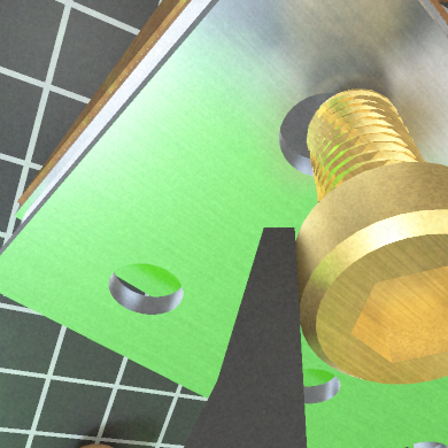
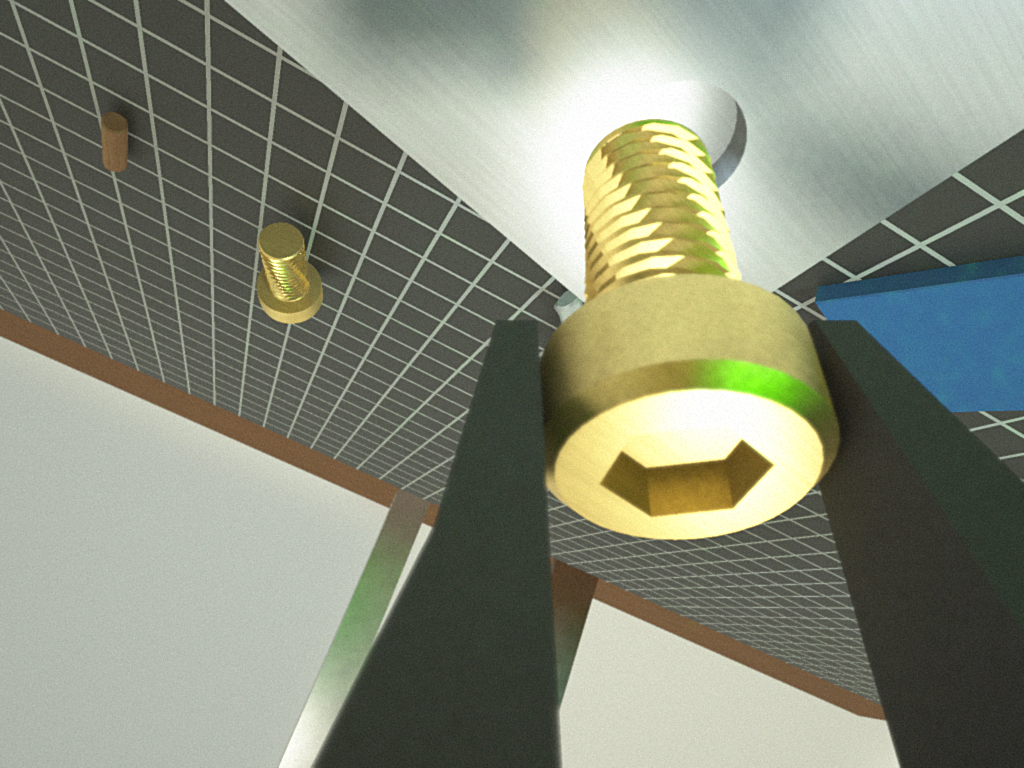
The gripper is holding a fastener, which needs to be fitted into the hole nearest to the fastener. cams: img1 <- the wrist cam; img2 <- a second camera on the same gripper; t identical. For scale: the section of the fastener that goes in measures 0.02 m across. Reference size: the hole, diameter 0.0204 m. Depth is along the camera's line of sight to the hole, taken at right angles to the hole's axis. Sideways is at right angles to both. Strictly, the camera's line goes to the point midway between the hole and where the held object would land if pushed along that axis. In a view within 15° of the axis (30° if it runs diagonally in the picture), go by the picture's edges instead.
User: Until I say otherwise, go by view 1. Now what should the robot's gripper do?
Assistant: Tilt the fastener's back end 4° left and 4° away from the camera, pivoting on its tip. Move the fastener 6 mm left and 2 mm away from the camera. Then slide it straight in.
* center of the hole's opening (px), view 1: (326, 137)
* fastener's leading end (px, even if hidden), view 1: (353, 133)
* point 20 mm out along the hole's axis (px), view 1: (333, 192)
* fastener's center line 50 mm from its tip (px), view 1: (409, 292)
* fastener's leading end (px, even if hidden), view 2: (645, 174)
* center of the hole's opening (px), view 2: (679, 147)
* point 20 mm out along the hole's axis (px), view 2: (704, 217)
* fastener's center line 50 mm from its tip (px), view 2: (679, 435)
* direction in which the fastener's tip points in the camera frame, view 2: [0.05, -0.75, 0.65]
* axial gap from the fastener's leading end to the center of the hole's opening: 3 mm
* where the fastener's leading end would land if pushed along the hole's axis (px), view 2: (643, 164)
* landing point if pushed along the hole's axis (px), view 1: (351, 125)
